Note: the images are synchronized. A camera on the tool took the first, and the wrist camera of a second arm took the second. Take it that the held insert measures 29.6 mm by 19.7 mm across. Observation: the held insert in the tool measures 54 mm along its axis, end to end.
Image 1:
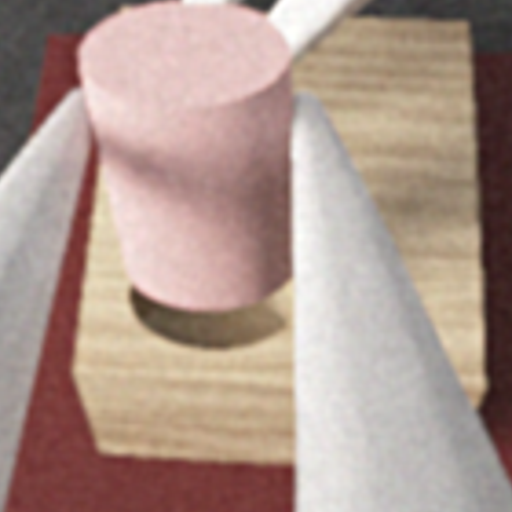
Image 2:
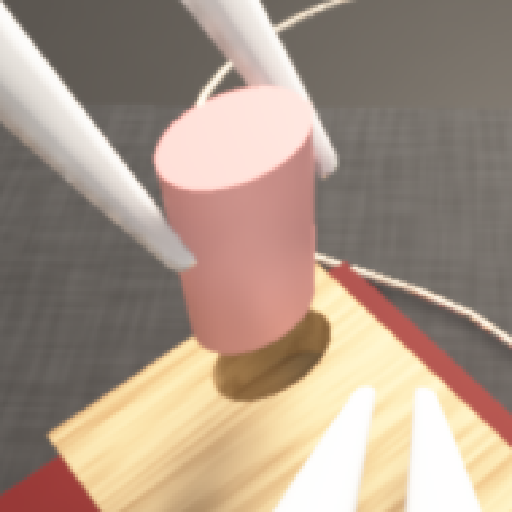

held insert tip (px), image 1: (212, 259)
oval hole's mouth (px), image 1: (212, 298)
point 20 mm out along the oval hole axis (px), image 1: (209, 250)
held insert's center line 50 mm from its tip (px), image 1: (186, 70)
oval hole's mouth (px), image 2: (273, 352)
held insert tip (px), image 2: (255, 305)
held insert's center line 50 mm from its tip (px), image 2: (237, 150)
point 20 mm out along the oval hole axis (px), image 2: (258, 302)
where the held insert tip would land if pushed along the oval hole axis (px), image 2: (268, 351)
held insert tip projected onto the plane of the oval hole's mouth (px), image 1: (215, 303)
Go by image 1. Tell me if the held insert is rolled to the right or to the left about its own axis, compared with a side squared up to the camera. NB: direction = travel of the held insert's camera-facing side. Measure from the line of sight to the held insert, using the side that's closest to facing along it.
left
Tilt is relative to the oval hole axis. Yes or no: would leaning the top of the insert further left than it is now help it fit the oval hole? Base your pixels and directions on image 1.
no
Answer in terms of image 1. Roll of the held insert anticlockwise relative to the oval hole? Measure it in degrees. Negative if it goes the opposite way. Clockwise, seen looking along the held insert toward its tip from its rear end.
2
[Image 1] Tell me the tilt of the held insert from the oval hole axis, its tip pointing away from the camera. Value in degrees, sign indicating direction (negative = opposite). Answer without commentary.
-7
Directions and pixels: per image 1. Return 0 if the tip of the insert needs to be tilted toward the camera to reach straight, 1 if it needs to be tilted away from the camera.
1
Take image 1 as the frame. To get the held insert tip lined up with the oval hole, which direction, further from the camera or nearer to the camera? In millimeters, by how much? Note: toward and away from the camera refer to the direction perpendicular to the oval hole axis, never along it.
further, 1.1 mm
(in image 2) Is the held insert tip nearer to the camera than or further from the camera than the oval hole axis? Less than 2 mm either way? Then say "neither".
neither
